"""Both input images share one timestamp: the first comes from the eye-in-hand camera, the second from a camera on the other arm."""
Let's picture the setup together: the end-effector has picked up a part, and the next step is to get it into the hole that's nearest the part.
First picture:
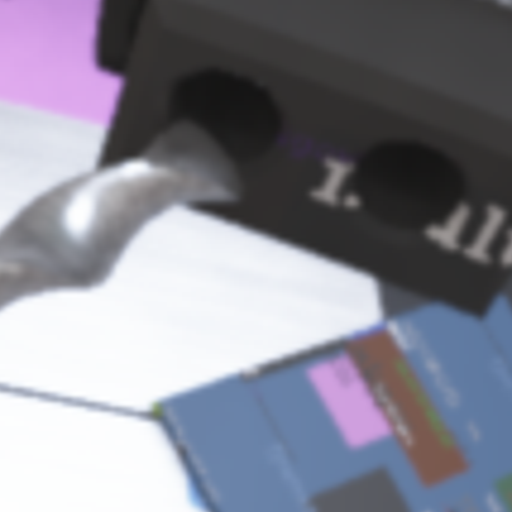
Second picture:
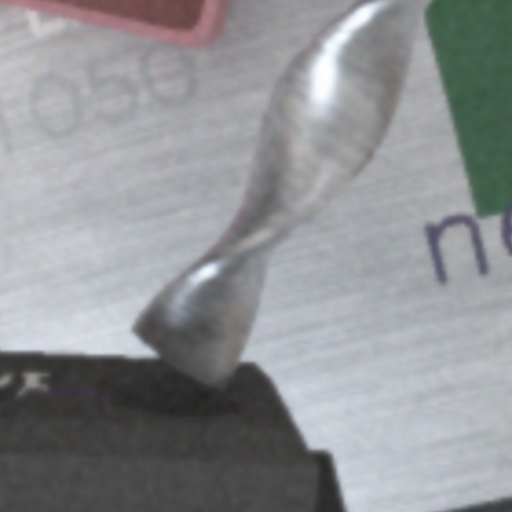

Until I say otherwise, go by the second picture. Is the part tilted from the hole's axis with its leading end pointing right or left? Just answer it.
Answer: left
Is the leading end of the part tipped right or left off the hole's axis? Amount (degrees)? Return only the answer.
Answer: left, 26°
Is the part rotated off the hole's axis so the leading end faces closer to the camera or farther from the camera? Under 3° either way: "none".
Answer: farther
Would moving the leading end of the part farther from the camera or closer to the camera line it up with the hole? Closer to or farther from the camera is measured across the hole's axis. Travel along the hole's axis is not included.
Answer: closer
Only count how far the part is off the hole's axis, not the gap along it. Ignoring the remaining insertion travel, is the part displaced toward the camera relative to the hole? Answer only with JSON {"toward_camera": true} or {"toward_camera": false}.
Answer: {"toward_camera": false}
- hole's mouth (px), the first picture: (221, 125)
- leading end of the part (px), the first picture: (207, 160)
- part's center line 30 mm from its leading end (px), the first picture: (19, 270)
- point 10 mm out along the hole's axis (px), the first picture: (202, 194)
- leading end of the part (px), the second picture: (178, 357)
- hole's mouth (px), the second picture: (176, 392)
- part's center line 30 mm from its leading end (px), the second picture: (366, 51)
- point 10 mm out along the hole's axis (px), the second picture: (184, 273)
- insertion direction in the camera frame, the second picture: [-0.04, 0.94, 0.34]
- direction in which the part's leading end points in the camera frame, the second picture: [-0.46, 0.75, 0.47]
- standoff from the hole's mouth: 2.3 mm
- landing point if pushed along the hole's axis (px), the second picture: (176, 384)
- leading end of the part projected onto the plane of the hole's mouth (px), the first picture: (212, 145)
